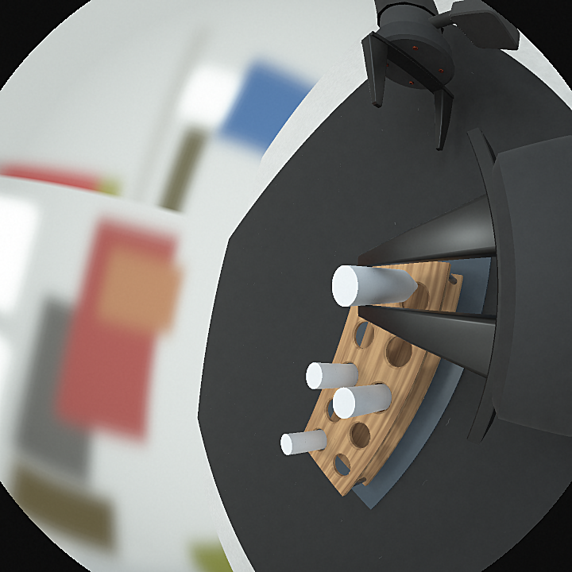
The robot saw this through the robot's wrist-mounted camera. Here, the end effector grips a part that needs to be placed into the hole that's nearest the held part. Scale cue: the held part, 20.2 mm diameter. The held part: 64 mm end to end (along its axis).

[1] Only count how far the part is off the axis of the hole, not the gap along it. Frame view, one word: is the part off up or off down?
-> up
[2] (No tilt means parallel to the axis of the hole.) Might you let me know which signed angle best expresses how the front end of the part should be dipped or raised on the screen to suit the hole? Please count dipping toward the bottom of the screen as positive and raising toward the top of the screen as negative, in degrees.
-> +13.5°
